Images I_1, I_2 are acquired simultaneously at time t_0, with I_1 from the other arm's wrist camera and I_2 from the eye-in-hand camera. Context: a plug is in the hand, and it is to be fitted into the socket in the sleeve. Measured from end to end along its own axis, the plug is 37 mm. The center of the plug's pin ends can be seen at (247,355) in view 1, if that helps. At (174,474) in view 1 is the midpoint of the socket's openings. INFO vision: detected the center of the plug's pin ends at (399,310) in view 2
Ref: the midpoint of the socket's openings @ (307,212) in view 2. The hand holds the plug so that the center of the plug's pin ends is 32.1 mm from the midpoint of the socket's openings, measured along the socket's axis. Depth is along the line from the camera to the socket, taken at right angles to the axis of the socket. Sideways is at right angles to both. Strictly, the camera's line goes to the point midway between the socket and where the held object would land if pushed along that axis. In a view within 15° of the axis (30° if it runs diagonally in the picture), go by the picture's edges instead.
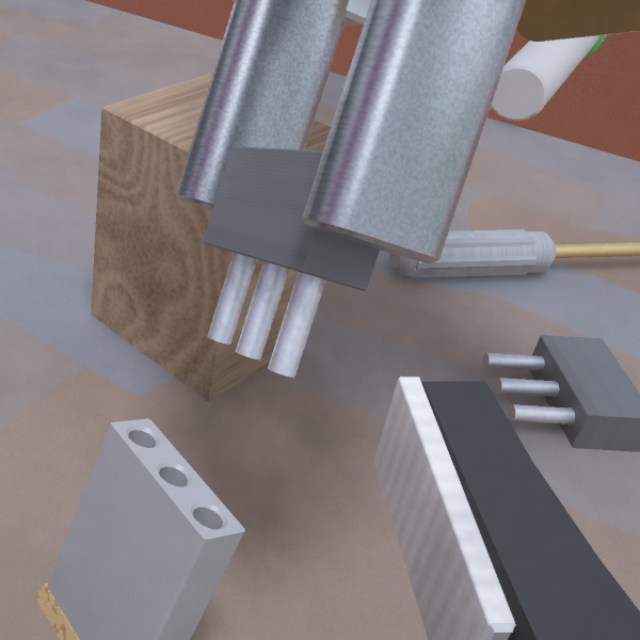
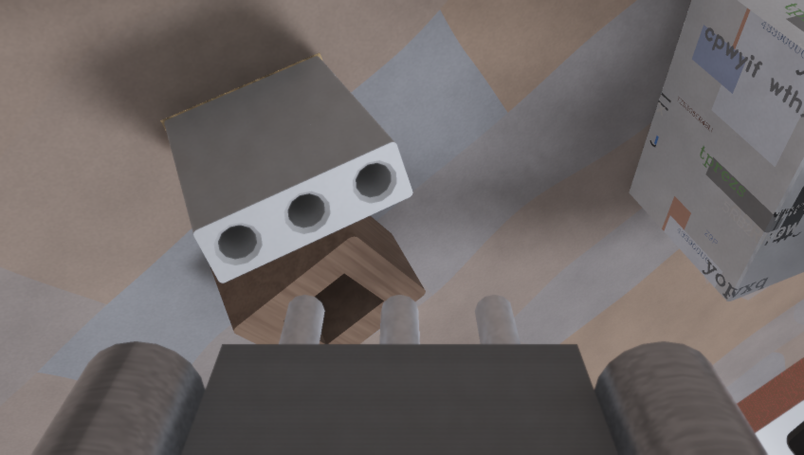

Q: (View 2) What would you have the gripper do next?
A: Swing the plug's rear end 16 degrees right and 13 degrees away from the camera, pivoting on its leading end. Turn it 18 degrees counterclockwise, as seen from its rear end. Move the plug 4.4 mm left. Then push it straight in.
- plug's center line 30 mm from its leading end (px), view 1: (297,198)
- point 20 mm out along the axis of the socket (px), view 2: (342,277)
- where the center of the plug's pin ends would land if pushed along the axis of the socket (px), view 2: (332,201)
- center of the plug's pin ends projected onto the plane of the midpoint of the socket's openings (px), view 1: (187,488)
